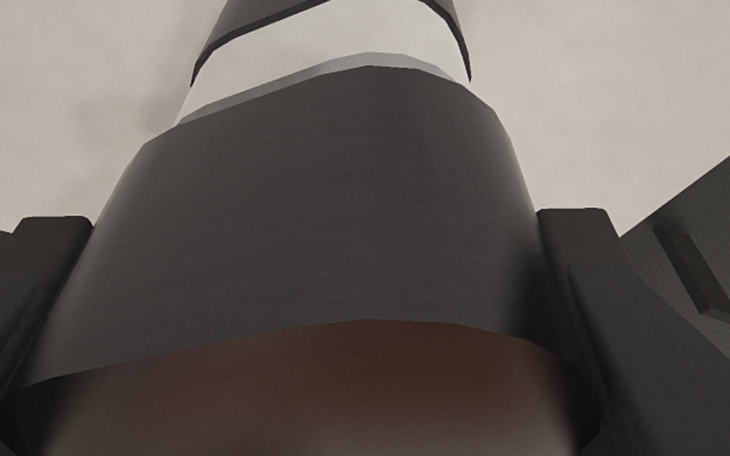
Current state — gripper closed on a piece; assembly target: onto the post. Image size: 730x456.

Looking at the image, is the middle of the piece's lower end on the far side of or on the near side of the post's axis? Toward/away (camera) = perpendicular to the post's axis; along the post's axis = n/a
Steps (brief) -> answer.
Leading end at [317, 202], post at [321, 164]
Gap along the axis ≈ 8.4 mm
Pushed straight on, it lands at [322, 161]
Its miss has a component of 3.4 px to the near side
Scale that way ≈ 4.6 px/mm
Offset = 3.4 / 4.6 = 0.7 mm
So: Near side
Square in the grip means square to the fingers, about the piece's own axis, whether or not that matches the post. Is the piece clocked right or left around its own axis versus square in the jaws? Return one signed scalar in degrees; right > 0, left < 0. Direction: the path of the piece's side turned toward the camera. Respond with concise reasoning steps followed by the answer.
Across its leading end, its midline runs from [158, 247] to [513, 147]
Square in the fingers, that would run from [125, 205] to [514, 199]
So it's rolled about 21° left
So: -21
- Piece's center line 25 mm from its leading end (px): [297, 389]
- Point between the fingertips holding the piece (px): [313, 240]
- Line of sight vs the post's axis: 45 degrees
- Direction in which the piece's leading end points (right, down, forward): [0.01, -0.63, 0.77]
